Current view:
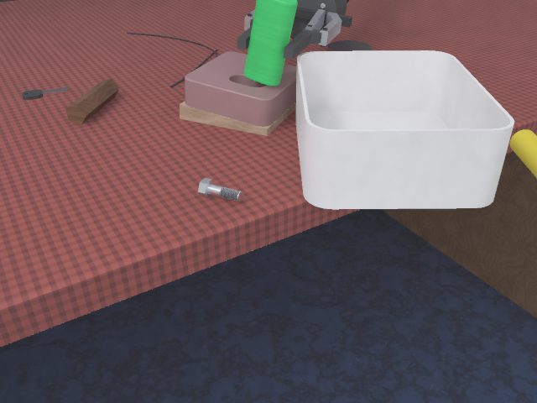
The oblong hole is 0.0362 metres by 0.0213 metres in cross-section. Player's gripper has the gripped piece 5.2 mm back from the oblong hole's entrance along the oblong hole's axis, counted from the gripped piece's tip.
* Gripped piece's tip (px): (261, 78)
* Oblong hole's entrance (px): (248, 80)
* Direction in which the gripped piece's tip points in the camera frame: [-0.19, 0.76, 0.62]
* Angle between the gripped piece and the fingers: 91 degrees
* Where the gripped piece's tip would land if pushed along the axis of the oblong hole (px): (261, 84)
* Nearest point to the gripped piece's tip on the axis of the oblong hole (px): (248, 75)

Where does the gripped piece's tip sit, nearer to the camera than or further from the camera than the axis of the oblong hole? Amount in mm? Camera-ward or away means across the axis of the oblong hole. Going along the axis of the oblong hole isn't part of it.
Can't tell exactly from this view: somewhere between 11.0 mm nearer and 0.0 mm. A closer look or another angle would help.

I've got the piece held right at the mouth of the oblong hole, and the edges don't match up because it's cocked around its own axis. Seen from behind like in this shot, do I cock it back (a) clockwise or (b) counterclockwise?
a

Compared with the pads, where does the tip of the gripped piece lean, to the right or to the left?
Left

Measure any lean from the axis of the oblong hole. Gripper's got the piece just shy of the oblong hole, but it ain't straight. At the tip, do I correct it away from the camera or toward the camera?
Toward

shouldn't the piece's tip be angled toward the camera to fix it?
yes

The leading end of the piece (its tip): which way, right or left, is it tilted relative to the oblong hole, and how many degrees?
Left, 6°

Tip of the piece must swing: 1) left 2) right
2

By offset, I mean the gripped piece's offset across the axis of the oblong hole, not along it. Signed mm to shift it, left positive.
12.7 mm

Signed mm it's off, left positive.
-12.7 mm

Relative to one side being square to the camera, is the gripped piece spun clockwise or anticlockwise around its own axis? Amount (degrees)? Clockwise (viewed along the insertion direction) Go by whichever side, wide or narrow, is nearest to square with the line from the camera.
Clockwise, 16 degrees
